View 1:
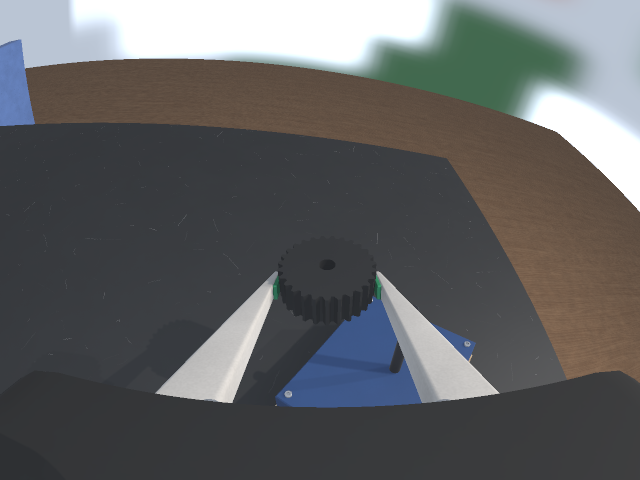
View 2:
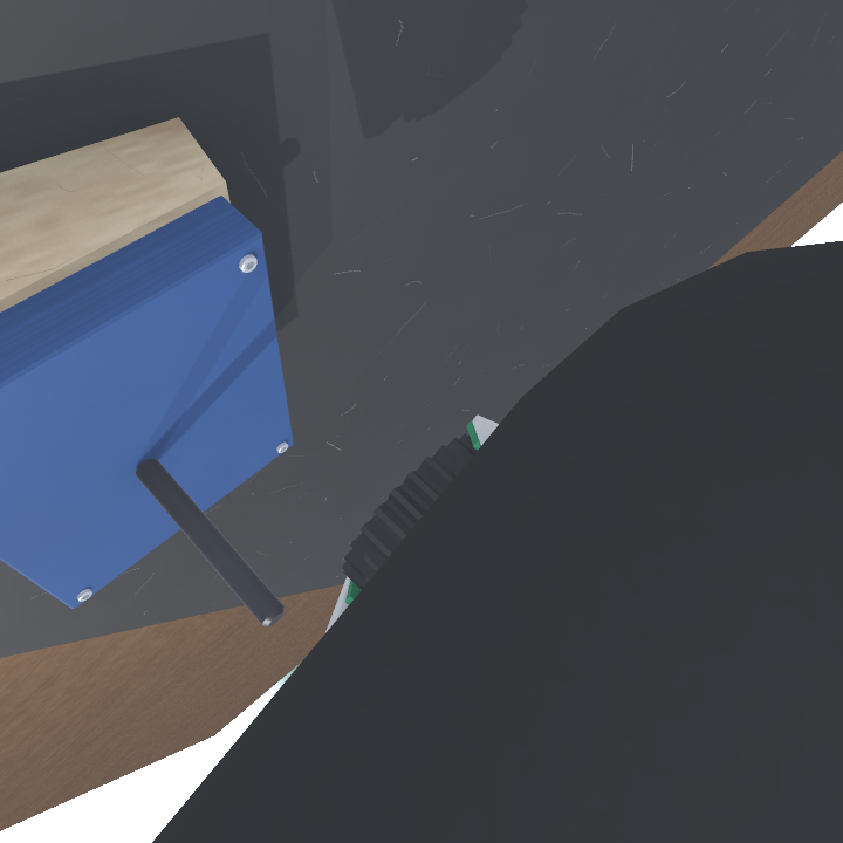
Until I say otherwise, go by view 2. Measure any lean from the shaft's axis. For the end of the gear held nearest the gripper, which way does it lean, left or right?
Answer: right
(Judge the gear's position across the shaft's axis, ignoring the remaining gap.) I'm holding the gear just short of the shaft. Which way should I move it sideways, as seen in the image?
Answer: Left.
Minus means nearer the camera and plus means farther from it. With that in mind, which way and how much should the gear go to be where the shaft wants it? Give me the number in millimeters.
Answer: +9.6 mm
